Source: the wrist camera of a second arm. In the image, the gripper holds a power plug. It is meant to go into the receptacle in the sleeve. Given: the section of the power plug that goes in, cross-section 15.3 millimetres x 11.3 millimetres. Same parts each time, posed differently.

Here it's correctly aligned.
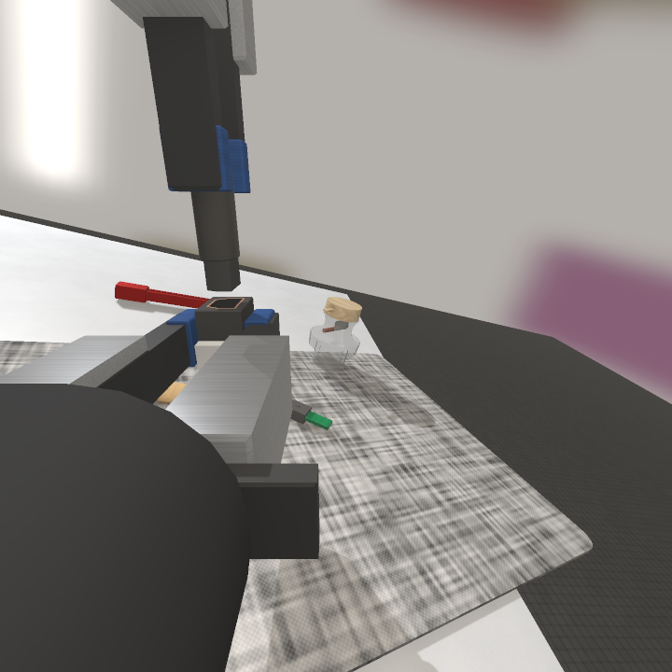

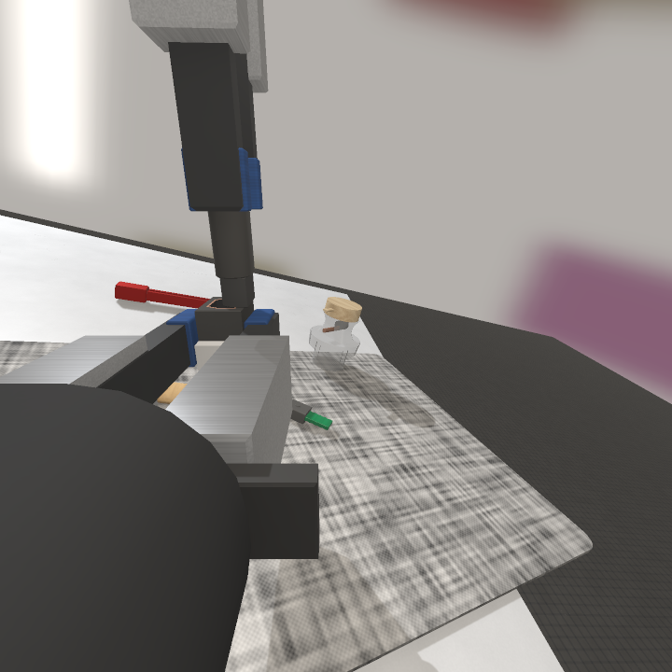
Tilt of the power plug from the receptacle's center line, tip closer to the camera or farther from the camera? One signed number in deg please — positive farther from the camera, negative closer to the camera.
1
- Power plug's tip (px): (239, 302)

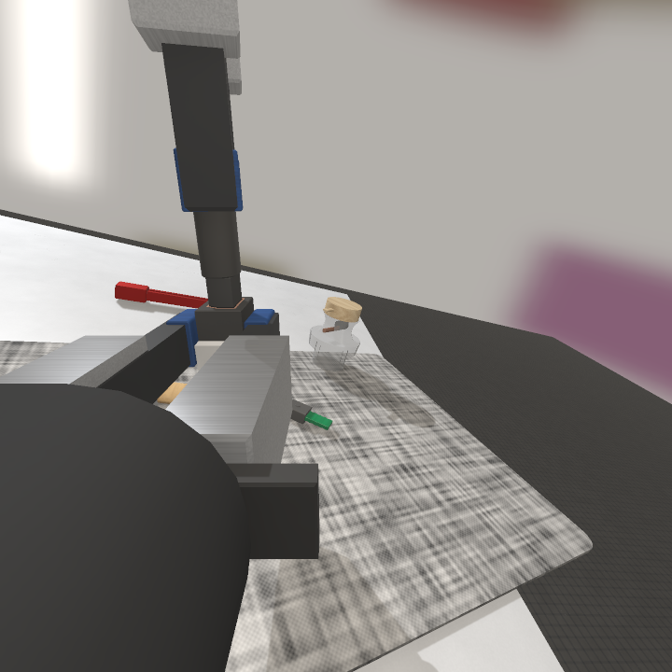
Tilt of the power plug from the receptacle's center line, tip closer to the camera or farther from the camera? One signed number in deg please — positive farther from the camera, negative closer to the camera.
0
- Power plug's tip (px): (225, 302)

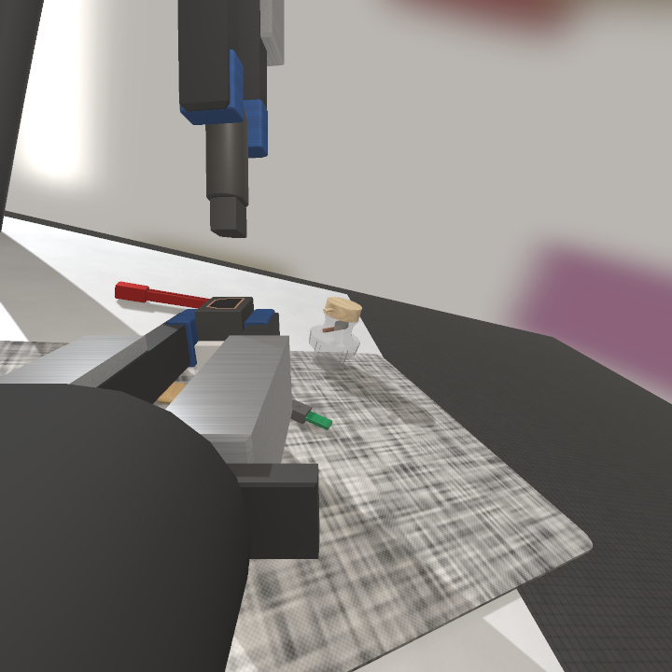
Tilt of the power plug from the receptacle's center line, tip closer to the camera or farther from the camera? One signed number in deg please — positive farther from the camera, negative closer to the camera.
-16
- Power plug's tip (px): (228, 233)

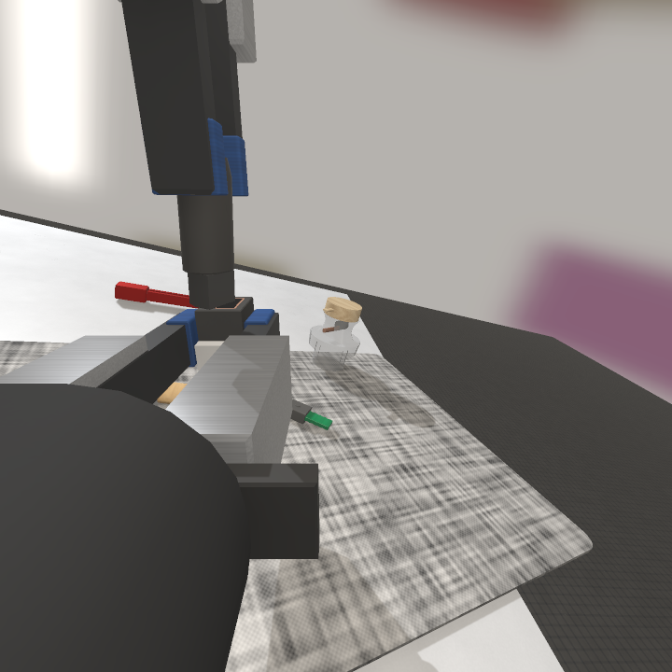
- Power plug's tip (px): (211, 303)

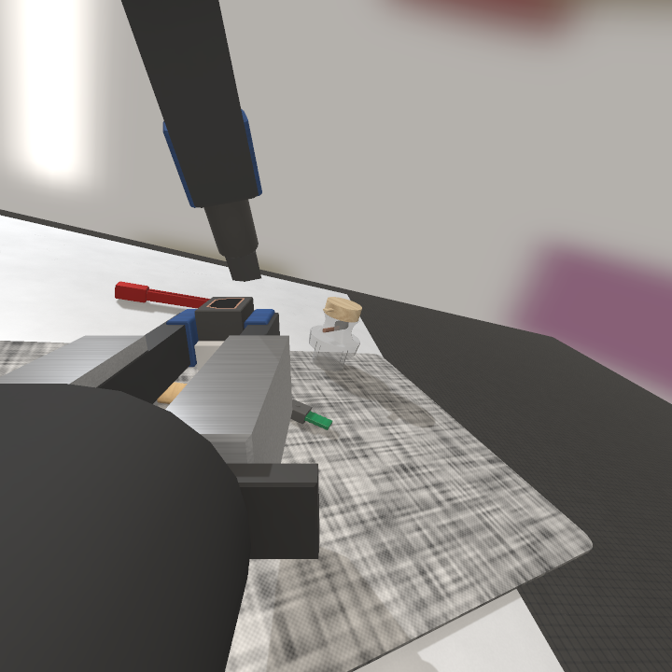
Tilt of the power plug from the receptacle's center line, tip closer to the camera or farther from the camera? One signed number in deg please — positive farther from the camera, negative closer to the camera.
27
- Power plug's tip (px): (245, 269)

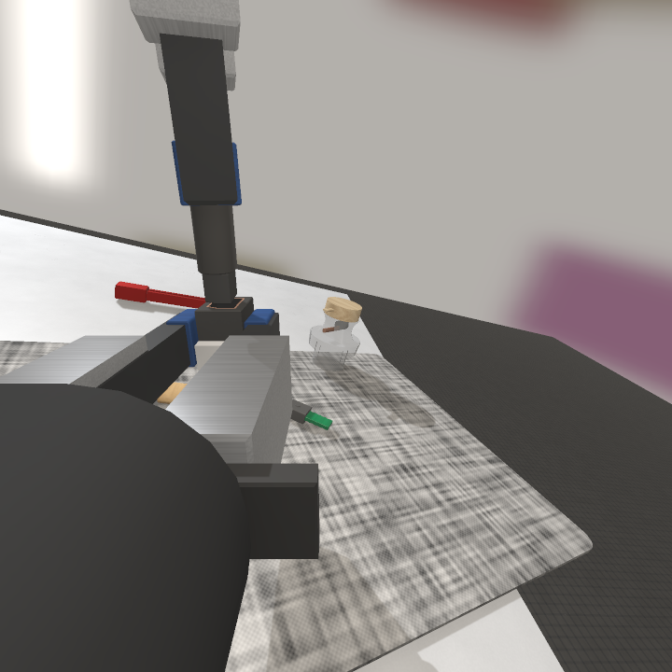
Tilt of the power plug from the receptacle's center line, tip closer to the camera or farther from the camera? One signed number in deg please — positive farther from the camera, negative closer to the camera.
2
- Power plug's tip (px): (221, 298)

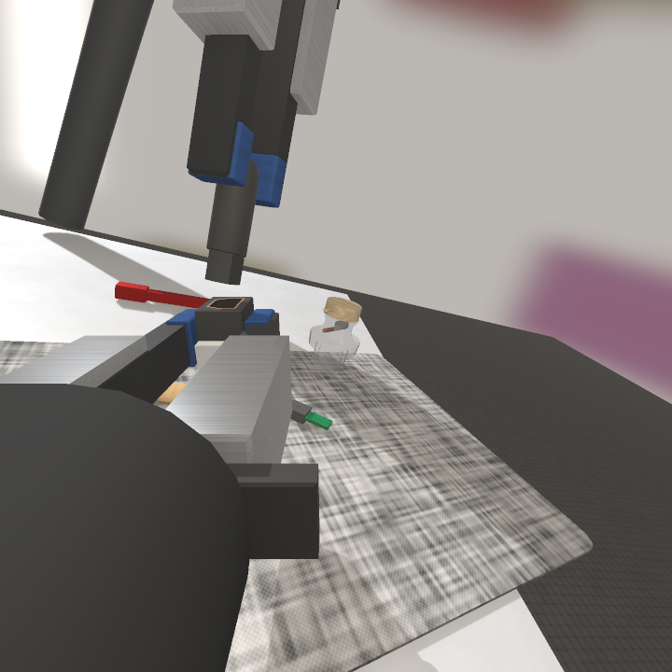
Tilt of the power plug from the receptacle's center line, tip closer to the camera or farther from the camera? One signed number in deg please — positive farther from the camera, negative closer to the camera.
-9
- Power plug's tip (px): (222, 282)
